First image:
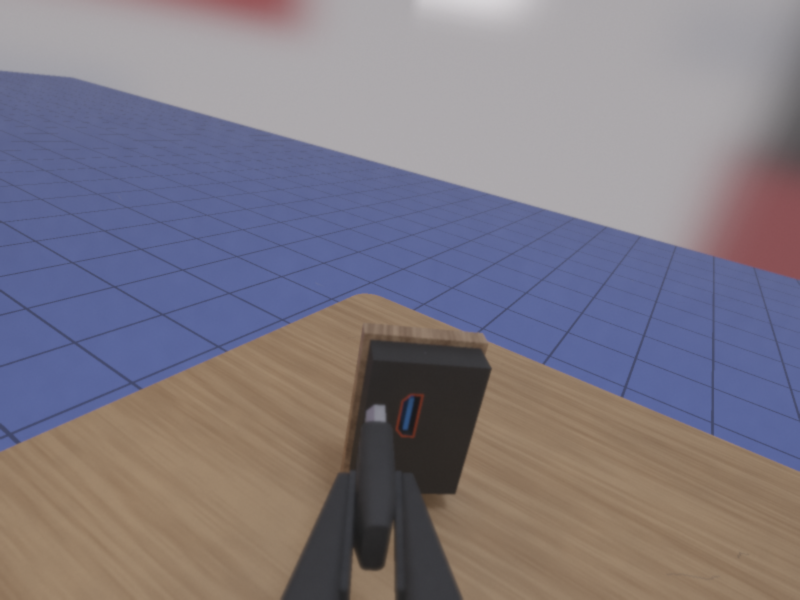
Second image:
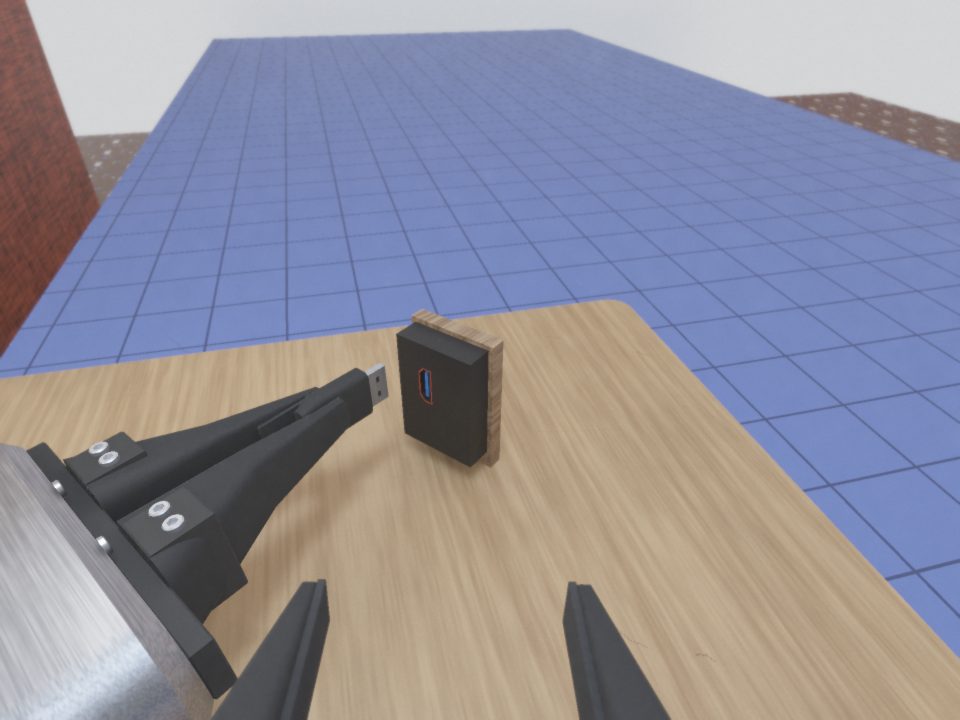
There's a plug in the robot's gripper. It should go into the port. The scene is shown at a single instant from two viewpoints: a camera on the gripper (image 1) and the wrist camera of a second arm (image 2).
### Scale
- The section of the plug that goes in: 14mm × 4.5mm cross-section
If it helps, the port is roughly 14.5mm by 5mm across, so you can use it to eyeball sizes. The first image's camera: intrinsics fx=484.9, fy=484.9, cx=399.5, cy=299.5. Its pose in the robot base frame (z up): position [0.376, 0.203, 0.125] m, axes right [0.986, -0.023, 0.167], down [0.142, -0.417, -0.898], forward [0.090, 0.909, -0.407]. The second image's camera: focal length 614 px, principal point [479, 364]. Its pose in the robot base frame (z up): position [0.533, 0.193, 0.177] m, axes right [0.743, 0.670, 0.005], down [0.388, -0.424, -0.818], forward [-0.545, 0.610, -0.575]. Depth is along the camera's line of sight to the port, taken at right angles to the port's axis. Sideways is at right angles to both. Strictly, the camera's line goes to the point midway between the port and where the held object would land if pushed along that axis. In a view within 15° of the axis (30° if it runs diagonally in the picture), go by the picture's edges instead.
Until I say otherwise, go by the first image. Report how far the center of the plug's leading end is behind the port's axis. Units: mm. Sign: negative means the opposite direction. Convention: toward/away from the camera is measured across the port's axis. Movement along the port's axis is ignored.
-7.2

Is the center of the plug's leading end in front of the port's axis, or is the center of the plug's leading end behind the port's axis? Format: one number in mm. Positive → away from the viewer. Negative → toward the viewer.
-7.2

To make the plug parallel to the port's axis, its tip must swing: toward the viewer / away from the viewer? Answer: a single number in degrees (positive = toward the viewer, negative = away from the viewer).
1

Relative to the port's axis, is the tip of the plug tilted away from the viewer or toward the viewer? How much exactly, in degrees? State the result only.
away, 1 degree

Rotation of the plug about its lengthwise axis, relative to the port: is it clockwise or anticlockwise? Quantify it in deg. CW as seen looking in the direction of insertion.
anticlockwise, 2 degrees

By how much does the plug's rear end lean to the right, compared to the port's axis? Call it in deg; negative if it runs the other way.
-4

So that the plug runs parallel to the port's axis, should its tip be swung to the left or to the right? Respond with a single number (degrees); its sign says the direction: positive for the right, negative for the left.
-4
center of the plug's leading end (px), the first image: [373, 426]
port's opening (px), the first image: [408, 415]
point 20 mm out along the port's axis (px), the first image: [420, 466]
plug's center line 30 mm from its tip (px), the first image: [374, 521]
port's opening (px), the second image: [425, 385]
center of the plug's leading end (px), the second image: [383, 378]
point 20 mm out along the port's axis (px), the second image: [389, 413]
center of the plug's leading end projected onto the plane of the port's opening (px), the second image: [401, 366]
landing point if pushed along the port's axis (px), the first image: [370, 402]
